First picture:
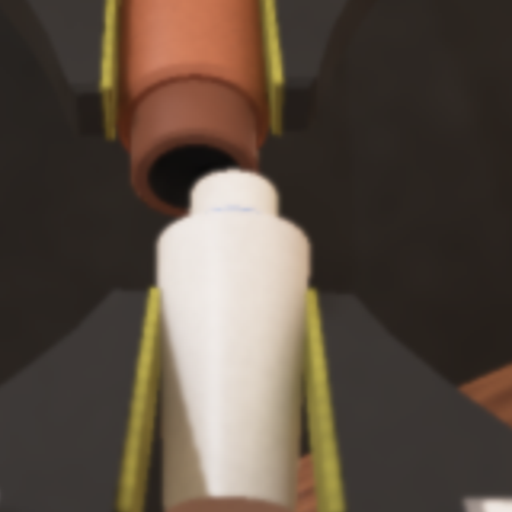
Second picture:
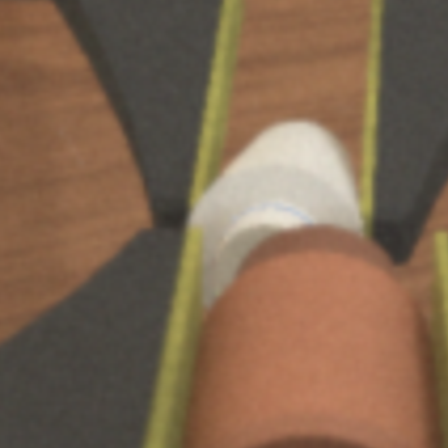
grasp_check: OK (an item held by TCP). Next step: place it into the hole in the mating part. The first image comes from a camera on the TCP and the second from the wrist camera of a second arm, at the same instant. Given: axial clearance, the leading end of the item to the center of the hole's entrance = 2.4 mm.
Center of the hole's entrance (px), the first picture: (194, 177)
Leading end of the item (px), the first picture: (234, 194)
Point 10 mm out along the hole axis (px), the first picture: (197, 266)
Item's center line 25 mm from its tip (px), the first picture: (230, 485)
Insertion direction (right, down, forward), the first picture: [-0.04, -0.65, 0.76]
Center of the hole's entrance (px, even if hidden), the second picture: (316, 299)
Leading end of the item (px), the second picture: (266, 275)
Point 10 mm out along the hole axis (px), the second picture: (318, 230)
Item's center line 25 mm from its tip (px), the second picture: (295, 184)
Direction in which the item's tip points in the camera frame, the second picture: [-0.06, 0.13, -0.99]
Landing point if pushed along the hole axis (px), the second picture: (264, 293)
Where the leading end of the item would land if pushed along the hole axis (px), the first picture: (233, 173)

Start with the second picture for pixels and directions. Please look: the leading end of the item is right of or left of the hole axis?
Left

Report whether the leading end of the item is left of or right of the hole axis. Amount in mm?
Left, 3.3 mm

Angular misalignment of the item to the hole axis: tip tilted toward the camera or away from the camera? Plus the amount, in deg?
Toward, 11°

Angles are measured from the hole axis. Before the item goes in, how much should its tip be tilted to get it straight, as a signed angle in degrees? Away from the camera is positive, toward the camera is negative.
+11°

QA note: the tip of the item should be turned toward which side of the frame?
Right

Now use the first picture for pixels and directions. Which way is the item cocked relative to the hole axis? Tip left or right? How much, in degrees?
Right, 3°
